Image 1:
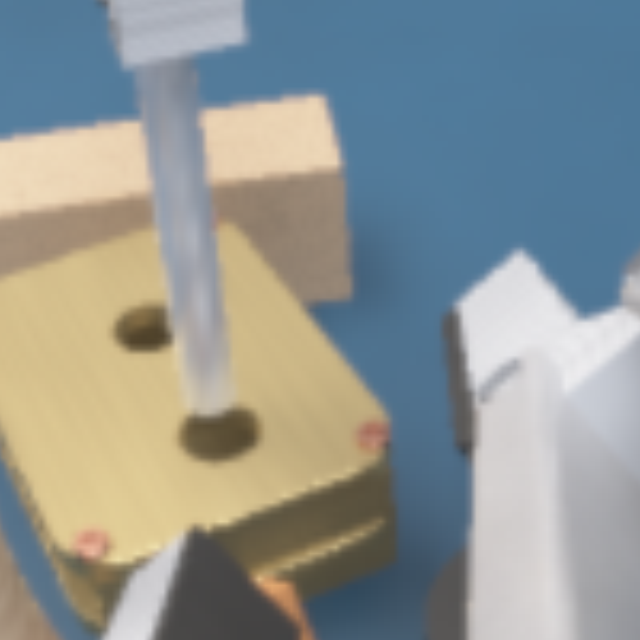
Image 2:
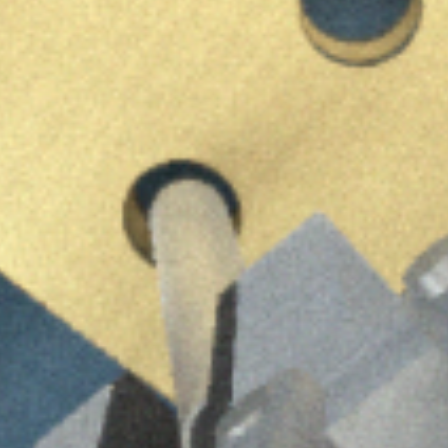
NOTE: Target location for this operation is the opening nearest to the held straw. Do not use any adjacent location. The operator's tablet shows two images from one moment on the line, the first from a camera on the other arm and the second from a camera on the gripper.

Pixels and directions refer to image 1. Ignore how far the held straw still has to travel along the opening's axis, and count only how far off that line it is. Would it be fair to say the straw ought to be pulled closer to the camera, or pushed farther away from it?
pulled
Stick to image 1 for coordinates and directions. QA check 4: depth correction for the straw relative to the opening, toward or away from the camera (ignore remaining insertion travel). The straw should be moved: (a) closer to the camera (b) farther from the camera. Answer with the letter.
a
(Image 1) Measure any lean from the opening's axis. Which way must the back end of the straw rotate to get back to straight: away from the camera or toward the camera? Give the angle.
Toward the camera, 6°
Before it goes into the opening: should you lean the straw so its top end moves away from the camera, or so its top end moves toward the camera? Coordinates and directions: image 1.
toward
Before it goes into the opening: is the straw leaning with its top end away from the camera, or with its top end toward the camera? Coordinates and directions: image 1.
away
